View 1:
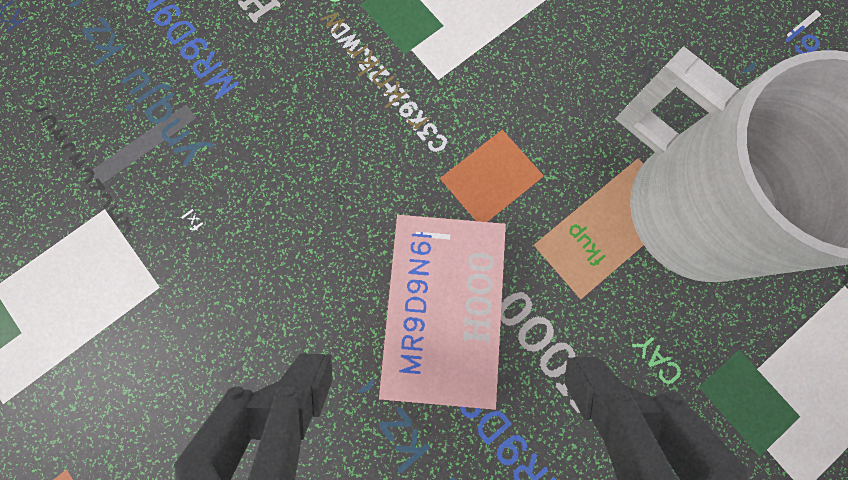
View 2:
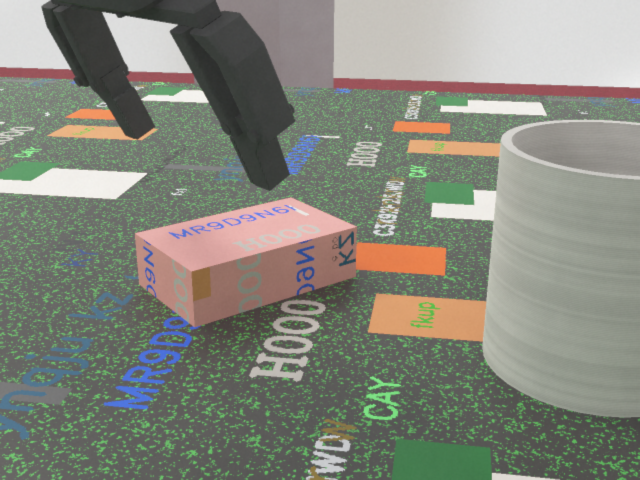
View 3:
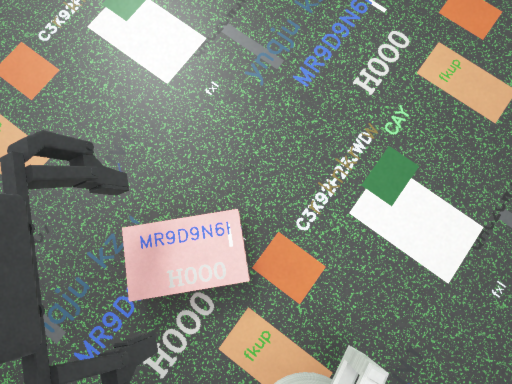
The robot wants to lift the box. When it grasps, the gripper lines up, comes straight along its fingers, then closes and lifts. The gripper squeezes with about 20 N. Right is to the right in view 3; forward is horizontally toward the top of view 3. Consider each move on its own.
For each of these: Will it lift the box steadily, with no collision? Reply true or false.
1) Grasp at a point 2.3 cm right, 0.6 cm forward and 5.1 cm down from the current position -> true
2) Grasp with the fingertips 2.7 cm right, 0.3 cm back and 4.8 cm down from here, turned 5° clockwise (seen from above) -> true
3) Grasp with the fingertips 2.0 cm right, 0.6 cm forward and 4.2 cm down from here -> true
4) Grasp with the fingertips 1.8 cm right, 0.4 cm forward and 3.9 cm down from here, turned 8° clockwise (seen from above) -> true
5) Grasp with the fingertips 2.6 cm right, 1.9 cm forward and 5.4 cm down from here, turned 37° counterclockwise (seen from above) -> false
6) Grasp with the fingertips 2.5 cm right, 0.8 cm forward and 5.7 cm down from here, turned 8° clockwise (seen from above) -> true
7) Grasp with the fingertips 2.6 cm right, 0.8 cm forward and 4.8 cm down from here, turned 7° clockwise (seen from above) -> true
